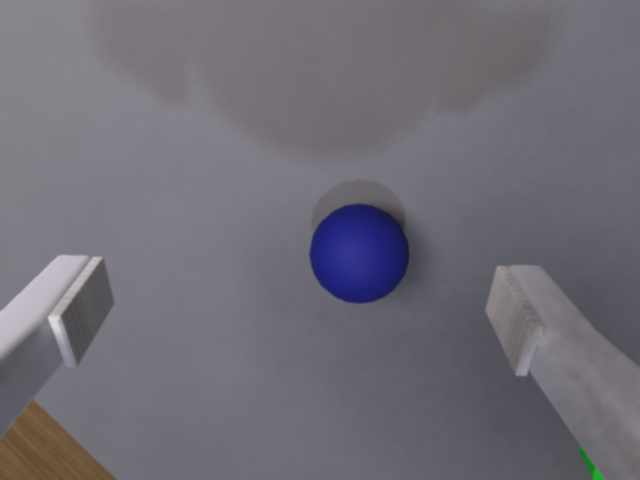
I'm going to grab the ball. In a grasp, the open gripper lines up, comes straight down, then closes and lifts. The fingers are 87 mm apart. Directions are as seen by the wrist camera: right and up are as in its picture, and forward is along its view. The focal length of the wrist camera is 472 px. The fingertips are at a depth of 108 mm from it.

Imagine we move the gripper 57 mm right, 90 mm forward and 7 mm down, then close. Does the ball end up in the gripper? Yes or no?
No

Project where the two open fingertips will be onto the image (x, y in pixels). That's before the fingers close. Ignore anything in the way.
(341, 278) and (548, 282)

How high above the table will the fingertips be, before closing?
23 mm
